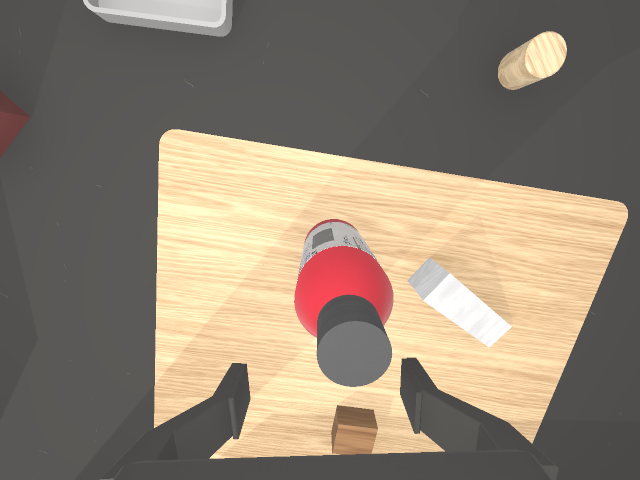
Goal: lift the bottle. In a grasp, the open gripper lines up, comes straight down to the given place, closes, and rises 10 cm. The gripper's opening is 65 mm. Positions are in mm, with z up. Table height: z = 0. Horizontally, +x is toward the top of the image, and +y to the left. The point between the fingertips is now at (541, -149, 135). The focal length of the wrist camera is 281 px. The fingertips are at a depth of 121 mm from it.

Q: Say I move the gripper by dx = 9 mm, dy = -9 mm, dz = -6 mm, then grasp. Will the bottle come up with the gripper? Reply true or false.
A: true

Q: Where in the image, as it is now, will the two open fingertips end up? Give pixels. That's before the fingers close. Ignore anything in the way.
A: (270, 353) and (418, 349)

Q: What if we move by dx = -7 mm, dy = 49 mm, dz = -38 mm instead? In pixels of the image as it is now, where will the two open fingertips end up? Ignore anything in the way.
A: (179, 342) and (294, 339)

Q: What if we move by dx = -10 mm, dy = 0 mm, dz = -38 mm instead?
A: (265, 348) and (380, 344)

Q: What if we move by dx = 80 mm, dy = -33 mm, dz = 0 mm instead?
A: (328, 193) and (507, 187)

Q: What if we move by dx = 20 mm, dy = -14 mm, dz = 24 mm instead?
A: (272, 380) and (468, 374)

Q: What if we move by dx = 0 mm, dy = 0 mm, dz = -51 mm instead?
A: (269, 319) and (376, 316)

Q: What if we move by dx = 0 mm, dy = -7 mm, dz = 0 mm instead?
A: (264, 380) and (416, 376)

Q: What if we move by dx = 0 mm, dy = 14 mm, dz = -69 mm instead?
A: (252, 305) and (350, 302)
